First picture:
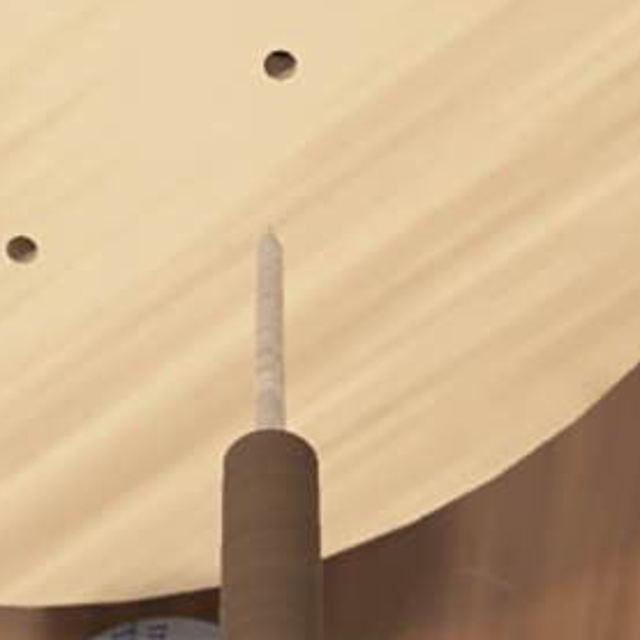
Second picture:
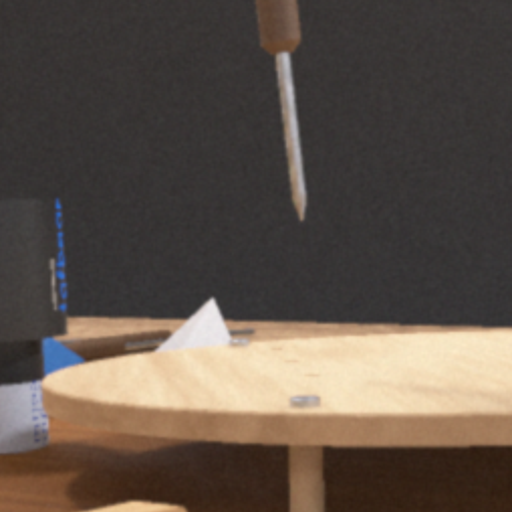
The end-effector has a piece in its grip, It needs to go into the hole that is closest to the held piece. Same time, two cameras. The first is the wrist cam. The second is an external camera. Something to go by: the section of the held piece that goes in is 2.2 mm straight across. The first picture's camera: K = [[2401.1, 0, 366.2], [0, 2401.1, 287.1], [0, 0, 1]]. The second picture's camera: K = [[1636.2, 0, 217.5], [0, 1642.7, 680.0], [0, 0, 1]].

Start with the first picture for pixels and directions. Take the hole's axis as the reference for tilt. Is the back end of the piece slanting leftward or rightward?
It slants rightward.
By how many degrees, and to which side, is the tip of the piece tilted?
3° to the left
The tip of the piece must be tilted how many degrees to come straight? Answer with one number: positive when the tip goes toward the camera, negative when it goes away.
-5°
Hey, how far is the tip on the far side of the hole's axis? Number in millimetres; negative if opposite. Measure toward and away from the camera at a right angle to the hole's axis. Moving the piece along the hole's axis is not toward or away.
1.4
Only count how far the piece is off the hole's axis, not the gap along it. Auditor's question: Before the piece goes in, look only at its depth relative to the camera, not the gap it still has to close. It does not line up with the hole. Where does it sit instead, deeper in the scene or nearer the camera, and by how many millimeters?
Deeper in the scene, 1.4 mm
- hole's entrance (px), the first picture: (280, 65)
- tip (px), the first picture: (269, 227)
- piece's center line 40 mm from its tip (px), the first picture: (271, 576)
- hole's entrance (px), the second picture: (311, 374)
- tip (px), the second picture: (301, 220)
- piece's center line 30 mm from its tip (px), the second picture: (280, 35)
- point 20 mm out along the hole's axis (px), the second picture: (309, 257)
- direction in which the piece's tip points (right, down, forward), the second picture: [0.13, 0.96, 0.25]
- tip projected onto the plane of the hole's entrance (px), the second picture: (304, 374)
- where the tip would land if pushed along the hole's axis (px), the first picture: (280, 79)
